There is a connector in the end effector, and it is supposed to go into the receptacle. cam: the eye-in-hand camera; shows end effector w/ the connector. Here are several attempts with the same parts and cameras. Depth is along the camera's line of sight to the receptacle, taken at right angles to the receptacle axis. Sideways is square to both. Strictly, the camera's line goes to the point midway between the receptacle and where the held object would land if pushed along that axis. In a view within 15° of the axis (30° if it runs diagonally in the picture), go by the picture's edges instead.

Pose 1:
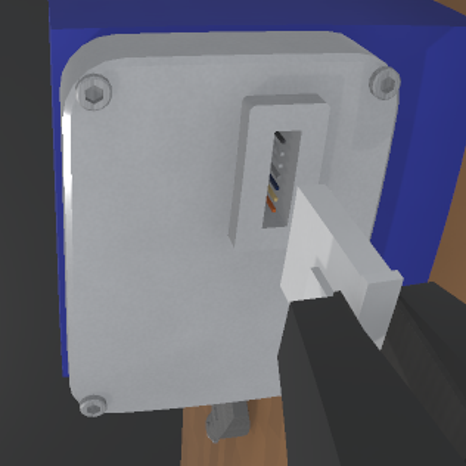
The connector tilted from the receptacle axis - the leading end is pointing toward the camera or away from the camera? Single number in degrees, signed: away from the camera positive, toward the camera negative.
0

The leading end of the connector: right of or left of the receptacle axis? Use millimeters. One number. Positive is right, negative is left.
-2.4

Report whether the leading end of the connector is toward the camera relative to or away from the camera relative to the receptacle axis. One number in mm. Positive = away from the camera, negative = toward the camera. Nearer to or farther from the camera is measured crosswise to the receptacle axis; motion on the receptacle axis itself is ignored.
+1.3

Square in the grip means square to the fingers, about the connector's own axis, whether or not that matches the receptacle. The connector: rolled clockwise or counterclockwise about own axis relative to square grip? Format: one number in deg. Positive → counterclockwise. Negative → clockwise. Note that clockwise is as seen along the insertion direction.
0

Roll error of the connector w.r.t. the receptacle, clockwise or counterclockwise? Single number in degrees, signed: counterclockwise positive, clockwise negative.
0

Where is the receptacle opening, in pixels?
(281, 181)

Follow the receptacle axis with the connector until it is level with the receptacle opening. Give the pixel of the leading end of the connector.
(274, 192)

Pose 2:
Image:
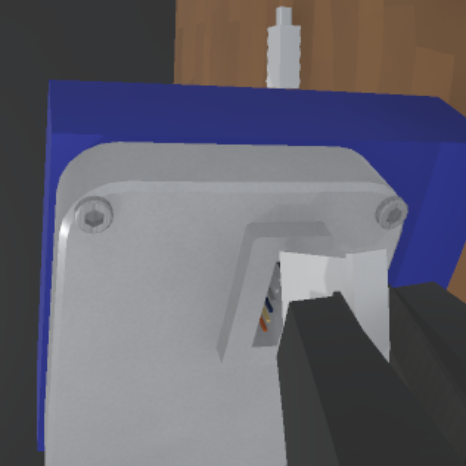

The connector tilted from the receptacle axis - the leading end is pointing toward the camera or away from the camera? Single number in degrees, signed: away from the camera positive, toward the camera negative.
+28

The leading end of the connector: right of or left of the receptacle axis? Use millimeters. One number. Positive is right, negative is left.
+2.9

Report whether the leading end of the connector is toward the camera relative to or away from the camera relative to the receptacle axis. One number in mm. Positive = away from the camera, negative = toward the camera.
-4.0

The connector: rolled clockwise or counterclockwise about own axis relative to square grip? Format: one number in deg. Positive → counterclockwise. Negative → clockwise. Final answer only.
+1

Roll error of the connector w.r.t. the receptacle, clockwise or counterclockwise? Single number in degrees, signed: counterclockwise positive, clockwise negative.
+5

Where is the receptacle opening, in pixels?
(276, 306)

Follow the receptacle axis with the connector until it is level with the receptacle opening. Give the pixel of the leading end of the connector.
(283, 285)

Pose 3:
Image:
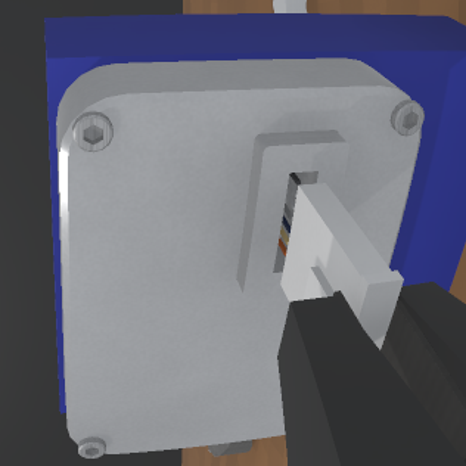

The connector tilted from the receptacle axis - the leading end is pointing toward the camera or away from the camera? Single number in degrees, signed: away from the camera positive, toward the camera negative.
0

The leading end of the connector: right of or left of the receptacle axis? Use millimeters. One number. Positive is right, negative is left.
0.0

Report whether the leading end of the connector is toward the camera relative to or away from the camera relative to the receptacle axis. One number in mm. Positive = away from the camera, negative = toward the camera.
0.0

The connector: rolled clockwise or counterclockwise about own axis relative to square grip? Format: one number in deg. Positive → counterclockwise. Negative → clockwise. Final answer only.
0

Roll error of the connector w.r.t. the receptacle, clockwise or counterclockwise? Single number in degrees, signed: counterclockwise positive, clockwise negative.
0

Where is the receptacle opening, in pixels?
(295, 224)

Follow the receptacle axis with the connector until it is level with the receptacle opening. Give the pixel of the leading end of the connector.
(295, 224)

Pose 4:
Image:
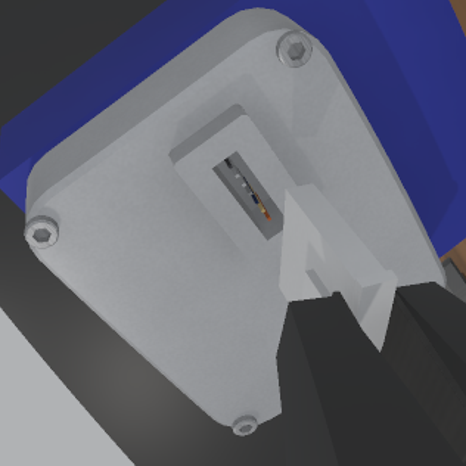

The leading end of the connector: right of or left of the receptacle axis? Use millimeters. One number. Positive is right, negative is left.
+3.0

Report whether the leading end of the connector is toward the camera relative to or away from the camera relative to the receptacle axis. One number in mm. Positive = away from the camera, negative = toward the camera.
+3.1

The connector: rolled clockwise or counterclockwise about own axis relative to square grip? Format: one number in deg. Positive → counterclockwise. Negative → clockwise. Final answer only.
+5

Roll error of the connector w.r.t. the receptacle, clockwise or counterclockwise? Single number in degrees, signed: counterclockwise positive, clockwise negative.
-32

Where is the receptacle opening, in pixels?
(253, 197)

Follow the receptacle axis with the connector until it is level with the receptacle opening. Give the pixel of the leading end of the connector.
(273, 201)

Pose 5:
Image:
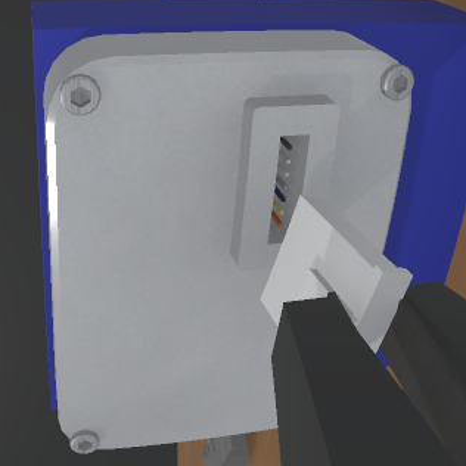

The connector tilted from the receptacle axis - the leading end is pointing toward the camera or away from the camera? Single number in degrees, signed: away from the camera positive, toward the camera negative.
+2

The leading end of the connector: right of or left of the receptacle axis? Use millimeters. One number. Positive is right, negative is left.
-5.5

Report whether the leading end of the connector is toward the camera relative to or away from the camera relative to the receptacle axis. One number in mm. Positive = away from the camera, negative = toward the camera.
+7.0

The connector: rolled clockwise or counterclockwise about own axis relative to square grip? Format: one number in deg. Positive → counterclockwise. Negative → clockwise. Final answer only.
-15

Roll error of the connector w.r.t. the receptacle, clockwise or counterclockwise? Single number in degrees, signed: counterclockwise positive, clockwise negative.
-15

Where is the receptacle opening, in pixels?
(288, 191)

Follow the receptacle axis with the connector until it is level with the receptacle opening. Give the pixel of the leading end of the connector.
(282, 235)

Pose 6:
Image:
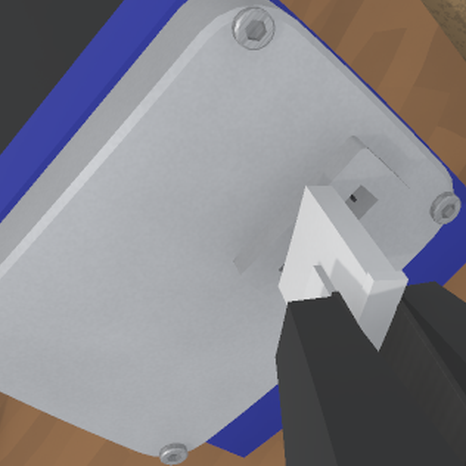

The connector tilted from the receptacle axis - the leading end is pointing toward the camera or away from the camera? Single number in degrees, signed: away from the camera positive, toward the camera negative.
+2

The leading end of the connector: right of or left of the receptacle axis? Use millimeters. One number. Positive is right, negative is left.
-3.8

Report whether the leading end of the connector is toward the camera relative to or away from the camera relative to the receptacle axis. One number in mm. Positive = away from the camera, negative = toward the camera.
-3.2

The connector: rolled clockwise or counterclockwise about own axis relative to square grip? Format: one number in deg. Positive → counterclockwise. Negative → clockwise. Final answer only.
-5

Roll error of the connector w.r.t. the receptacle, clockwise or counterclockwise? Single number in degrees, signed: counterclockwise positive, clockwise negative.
+33

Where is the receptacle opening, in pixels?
(328, 235)

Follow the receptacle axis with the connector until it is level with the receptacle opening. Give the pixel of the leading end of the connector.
(303, 236)

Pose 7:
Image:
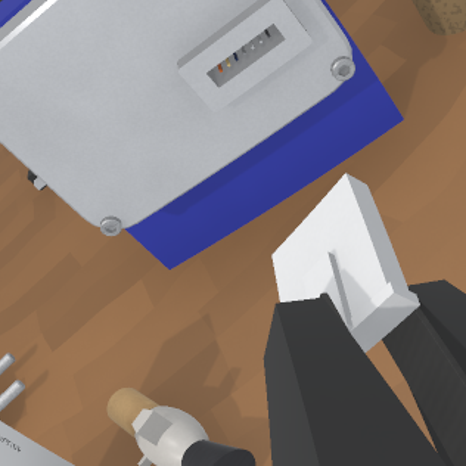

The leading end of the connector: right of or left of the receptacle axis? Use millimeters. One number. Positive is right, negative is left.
+2.2

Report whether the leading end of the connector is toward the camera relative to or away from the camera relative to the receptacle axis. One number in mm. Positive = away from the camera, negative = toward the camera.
+3.8

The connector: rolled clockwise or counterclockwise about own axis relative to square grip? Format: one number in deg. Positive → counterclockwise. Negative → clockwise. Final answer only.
-27

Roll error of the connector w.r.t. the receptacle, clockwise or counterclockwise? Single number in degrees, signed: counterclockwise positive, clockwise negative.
+21

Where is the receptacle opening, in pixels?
(245, 56)

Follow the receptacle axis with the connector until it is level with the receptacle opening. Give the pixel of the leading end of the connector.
(259, 65)
